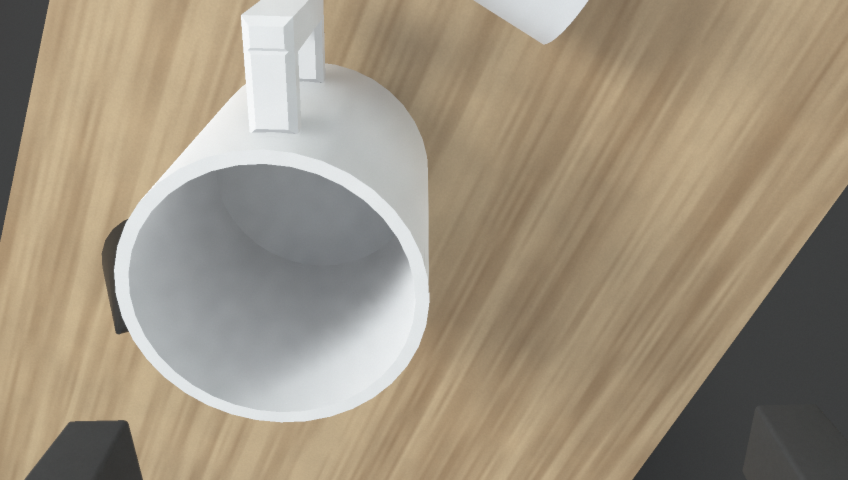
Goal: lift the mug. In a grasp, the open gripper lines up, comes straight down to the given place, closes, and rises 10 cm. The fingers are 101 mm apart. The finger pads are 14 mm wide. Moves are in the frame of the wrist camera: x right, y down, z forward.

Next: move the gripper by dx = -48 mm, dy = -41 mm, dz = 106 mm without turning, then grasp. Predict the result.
It's held firmly, and lifts cleanly.

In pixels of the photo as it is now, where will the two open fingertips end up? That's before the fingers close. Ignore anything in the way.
(112, 222) and (441, 213)

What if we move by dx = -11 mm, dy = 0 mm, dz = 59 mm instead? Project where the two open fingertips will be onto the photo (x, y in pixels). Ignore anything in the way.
(186, 384) and (598, 375)

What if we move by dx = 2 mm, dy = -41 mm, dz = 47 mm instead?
(222, 214) and (665, 202)

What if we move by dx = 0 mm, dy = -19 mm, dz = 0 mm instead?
(136, 341) and (748, 326)

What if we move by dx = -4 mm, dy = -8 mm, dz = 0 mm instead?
(113, 408) and (725, 394)
